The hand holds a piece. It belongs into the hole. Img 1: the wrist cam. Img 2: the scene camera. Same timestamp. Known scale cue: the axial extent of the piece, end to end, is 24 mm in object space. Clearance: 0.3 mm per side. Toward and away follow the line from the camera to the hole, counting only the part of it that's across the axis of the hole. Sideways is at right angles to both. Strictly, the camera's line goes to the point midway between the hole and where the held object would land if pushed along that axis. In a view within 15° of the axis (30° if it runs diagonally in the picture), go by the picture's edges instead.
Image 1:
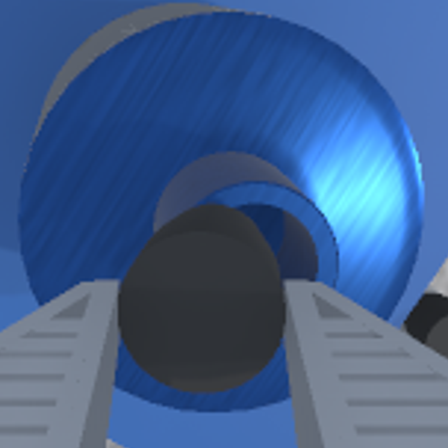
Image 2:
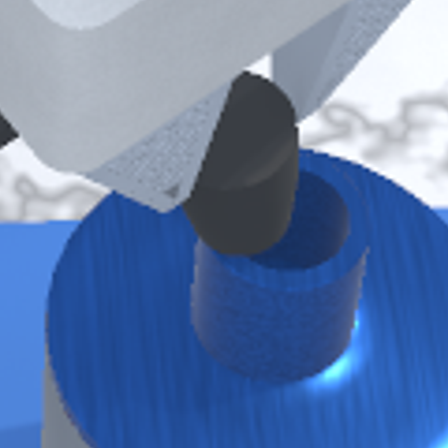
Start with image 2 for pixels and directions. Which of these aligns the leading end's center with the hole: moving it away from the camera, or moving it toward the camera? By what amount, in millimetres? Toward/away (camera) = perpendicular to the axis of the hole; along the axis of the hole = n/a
2.4 mm away
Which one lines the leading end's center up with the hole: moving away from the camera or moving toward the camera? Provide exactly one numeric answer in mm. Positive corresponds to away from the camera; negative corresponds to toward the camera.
2.4
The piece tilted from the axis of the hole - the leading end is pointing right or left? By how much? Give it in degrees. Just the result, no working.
7° right
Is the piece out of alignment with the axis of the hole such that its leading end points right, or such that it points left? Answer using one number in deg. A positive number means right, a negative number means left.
7
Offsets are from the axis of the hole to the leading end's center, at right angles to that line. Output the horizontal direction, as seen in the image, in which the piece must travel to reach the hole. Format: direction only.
right
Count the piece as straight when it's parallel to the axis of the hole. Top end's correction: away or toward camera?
away
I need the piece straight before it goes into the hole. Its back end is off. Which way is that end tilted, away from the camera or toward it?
Toward the camera.
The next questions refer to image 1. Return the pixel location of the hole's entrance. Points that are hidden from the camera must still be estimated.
x=253, y=268
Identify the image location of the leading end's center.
x=212, y=256
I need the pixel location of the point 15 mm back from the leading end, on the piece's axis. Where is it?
x=206, y=289
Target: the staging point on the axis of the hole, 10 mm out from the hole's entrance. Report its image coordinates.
x=266, y=289
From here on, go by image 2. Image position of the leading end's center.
x=240, y=211
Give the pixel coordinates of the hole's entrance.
x=285, y=218
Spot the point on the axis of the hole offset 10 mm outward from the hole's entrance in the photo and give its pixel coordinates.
x=290, y=178
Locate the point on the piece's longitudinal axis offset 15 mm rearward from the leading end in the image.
x=233, y=160
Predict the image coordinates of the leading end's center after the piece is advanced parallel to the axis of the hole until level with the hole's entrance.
x=239, y=225
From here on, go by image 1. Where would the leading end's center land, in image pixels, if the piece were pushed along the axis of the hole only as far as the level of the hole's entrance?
x=209, y=249
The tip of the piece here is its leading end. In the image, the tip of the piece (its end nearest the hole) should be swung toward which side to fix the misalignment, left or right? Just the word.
left
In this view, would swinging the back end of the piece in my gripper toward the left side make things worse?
Yes
